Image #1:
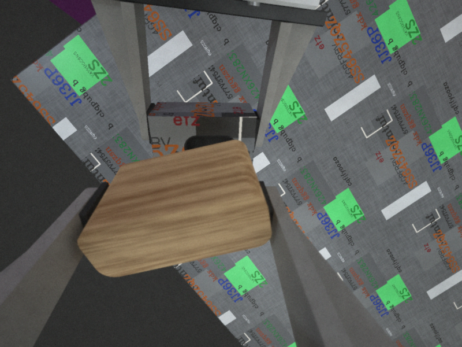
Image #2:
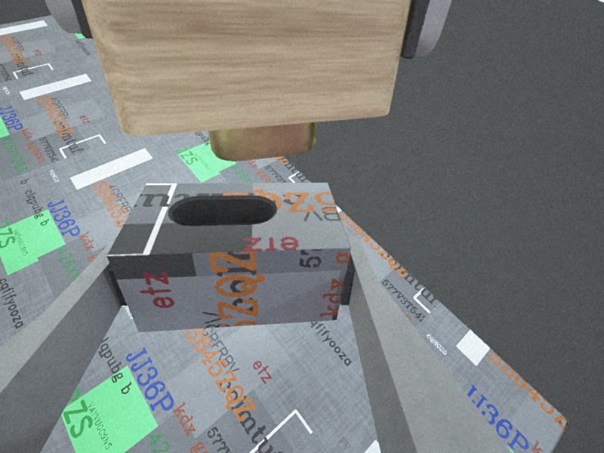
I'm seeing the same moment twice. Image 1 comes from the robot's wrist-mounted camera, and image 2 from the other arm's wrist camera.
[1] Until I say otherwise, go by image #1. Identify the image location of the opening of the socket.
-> [210, 147]
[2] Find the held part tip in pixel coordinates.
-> [187, 162]
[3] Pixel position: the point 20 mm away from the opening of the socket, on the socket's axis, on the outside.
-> [211, 165]
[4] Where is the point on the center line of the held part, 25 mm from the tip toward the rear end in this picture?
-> [184, 192]
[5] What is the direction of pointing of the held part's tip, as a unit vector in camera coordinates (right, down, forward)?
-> [-0.10, -0.52, 0.85]
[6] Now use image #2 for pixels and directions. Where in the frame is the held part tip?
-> [264, 149]
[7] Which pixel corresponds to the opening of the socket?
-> [224, 209]
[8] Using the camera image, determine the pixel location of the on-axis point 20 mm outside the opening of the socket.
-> [216, 139]
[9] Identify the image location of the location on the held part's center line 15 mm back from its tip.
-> [262, 83]
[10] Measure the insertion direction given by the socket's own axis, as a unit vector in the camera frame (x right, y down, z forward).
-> [-0.06, 0.80, 0.60]
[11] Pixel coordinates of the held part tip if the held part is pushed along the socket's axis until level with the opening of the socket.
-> [265, 209]
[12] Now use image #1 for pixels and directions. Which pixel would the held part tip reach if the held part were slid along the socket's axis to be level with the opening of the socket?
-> [190, 147]
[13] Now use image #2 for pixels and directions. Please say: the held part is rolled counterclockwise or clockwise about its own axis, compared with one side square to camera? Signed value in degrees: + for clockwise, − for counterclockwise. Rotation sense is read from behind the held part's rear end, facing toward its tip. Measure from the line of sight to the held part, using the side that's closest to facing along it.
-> -13
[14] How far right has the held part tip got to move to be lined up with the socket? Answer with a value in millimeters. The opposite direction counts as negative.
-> -11.4
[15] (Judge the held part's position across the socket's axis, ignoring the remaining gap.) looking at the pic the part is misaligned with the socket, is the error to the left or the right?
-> to the right
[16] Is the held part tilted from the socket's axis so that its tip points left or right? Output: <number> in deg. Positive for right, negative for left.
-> 1
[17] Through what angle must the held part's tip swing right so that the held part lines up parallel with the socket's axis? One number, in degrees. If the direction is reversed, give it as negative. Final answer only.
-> -1
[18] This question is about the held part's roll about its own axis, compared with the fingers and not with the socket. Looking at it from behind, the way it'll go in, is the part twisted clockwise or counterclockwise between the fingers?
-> counterclockwise
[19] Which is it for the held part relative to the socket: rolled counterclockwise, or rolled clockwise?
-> Counterclockwise
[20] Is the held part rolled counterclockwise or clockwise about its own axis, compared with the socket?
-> Counterclockwise
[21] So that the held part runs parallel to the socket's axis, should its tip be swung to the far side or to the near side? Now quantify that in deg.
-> 1° to the far side
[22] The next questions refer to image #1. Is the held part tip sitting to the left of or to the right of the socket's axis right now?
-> Left
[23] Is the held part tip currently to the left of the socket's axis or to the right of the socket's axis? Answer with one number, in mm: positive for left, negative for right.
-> 11.4
